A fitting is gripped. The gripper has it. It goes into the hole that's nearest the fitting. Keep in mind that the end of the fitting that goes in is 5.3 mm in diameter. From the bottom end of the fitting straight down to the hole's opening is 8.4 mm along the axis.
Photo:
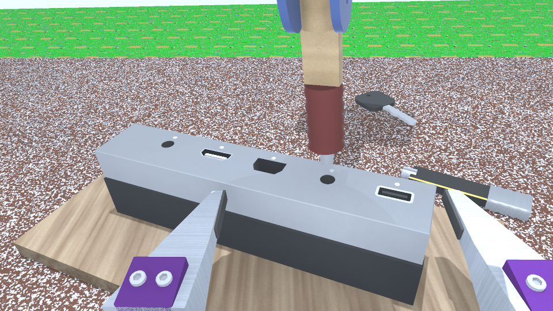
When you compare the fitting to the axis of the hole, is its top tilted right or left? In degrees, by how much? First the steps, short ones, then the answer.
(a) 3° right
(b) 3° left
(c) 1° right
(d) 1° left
Tip at [327, 162]
50 mm back along its center line: [321, 36]
If it were straight, that would be at [330, 36]
The difference has a component of 9.4 px left
At about 3.11 px/mm, that's 9.4 / 3.11 = 3.0 mm
Its top leans asin(3.0 / 50) = 3° that way, so its tip points right
Answer: b

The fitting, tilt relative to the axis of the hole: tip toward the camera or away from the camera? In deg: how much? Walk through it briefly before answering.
Tip at [327, 162]
50 mm back along its center line: [321, 36]
If it were straight, that would be at [330, 36]
The difference has a component of 0.6 px away from the camera
At about 0.95 px/mm, that's 0.6 / 0.95 = 0.6 mm
Its top leans asin(0.6 / 50) = 1° that way, so its tip points toward the camera
Answer: toward, 1°

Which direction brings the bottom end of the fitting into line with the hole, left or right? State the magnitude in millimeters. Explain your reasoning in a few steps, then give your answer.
Tip at [327, 162], hole at [327, 179]
Gap along the axis ≈ 8.4 mm
Pushed straight in, it lands at [326, 179]
Its miss has a component of 1.0 px left
Scale that way ≈ 2.44 px/mm
Offset = 1.0 / 2.44 = 0.4 mm
Answer: right, 0.4 mm

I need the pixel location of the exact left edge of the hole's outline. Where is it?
[320, 179]

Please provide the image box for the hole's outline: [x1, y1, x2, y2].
[320, 174, 334, 184]

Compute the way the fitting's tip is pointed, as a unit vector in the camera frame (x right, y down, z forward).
[0.10, 0.83, 0.55]

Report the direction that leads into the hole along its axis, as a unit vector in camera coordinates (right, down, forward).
[0.04, 0.82, 0.57]

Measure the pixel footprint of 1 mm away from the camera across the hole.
1.5

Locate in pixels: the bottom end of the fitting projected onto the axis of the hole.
[328, 162]

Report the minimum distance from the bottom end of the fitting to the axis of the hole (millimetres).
0.5 mm
